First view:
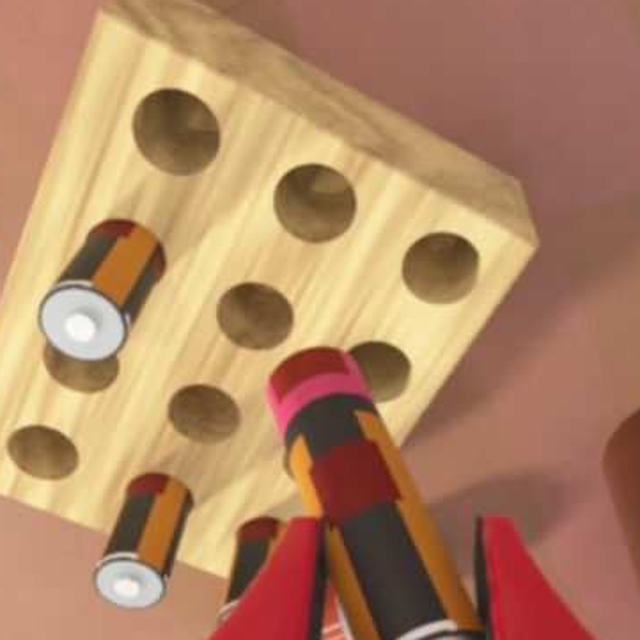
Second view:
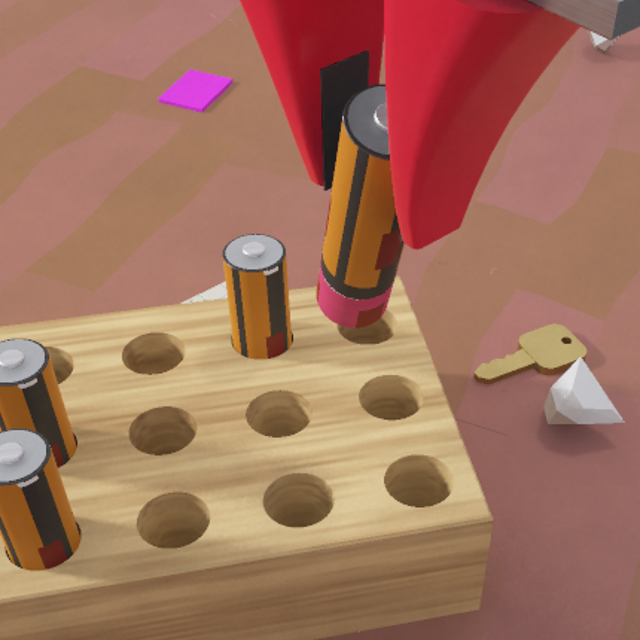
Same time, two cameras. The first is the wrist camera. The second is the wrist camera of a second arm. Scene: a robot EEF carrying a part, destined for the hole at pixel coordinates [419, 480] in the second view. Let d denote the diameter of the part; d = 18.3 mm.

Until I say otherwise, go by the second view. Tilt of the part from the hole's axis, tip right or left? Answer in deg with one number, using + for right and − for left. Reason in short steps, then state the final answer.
Tip at [352, 296]
50 mm back along its center line: [379, 170]
If it were straight, that would be at [351, 111]
The difference has a component of 31.1 px right
At about 4.74 px/mm, that's 31.1 / 4.74 = 6.6 mm
Its rear end leans asin(6.6 / 50) = 8° that way, so its tip points left
=> -8

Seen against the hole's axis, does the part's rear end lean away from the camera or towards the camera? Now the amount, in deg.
towards, 20°

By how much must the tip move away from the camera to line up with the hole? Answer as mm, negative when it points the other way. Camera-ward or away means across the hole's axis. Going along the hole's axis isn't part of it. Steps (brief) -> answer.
The second view: tip at [352, 296], hole at [419, 480]
The first view: tip at [312, 382], hole at [441, 269]
Let g be the gap along the axis, d the offset away from the second view's camera, and s the offset to the right in the second view
s ≈ -19.1 mm
In the second view it looks 45.0 mm out along the axis: 0.66 g + 0.75 d + 0.04 s = 45.0
In the first view it looks 19.2 mm out along the axis: 0.44 g - 0.68 d - 0.58 s = 19.2
Solving: g = 47.8 mm, d = 19.0 mm
=> -19.0
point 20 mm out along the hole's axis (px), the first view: [445, 309]
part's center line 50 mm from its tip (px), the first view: [398, 587]
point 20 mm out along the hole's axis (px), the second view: [422, 429]
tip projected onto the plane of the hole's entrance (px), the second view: [352, 428]
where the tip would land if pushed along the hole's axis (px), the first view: [329, 272]

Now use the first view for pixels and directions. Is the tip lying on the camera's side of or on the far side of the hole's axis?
far side

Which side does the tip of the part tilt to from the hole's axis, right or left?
left

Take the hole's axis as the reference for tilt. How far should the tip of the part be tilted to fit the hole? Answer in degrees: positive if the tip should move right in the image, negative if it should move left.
+20°
